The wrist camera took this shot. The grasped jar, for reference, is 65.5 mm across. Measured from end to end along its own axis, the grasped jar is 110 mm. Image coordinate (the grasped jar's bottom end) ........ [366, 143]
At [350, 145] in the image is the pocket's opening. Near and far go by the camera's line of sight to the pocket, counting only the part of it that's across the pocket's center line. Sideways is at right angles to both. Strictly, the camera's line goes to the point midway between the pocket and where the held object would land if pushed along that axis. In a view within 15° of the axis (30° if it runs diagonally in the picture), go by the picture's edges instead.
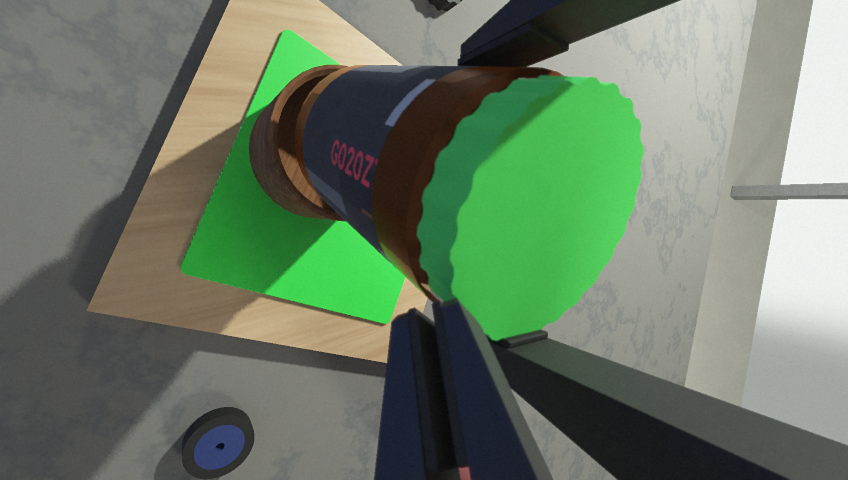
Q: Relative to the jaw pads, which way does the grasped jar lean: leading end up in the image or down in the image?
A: Up
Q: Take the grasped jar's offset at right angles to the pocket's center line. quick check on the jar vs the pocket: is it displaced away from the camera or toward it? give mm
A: away from the camera, 2.4 mm
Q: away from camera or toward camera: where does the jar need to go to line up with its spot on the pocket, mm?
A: toward camera, 2.4 mm
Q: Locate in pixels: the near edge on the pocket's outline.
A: [284, 166]
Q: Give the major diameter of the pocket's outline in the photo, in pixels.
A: 144
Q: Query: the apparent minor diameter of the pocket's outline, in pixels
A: 125
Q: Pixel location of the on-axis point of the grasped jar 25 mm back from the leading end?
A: [390, 153]
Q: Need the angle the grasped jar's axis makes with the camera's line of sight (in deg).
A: 25
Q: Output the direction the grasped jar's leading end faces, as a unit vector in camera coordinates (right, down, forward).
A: [-0.53, -0.38, 0.76]
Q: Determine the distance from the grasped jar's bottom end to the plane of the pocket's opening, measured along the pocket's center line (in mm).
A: 12.1
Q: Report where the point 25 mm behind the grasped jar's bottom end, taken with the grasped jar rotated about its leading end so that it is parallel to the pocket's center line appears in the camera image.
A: [392, 134]
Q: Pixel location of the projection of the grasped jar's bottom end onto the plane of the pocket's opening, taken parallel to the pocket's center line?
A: [355, 146]
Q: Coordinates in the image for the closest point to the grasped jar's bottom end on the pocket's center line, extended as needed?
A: [360, 142]
